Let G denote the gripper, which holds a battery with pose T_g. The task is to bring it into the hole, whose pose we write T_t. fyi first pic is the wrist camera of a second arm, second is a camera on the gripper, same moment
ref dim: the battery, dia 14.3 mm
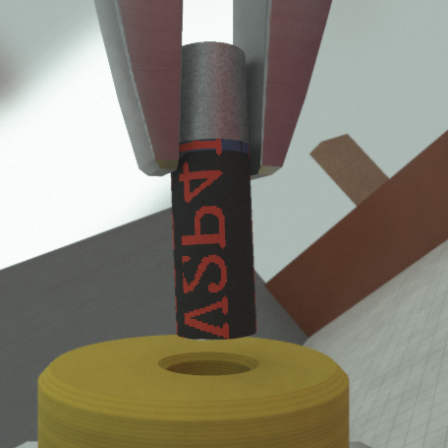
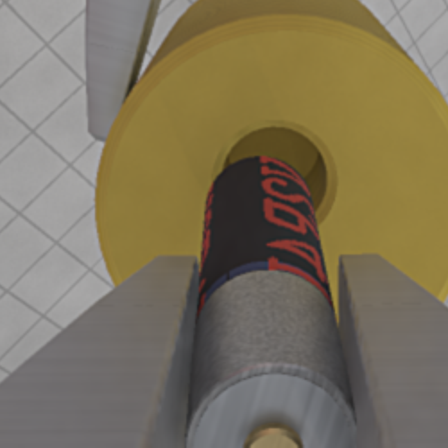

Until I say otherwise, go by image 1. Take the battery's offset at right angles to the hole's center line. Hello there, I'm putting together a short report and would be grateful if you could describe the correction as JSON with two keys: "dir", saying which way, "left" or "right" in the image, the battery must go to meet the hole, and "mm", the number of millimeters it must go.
{"dir": "left", "mm": 1.4}
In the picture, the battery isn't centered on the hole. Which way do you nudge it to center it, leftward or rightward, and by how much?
Leftward, 1.4 mm
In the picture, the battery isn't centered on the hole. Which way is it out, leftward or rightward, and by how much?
Rightward, 1.4 mm
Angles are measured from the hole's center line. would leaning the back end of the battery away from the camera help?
no
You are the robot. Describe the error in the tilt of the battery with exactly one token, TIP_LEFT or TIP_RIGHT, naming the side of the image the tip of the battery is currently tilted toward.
TIP_RIGHT
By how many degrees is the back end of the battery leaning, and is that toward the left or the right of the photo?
2.3°, toward the left.
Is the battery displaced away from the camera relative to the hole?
Yes
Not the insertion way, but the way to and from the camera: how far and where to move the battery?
2.5 mm closer to the camera
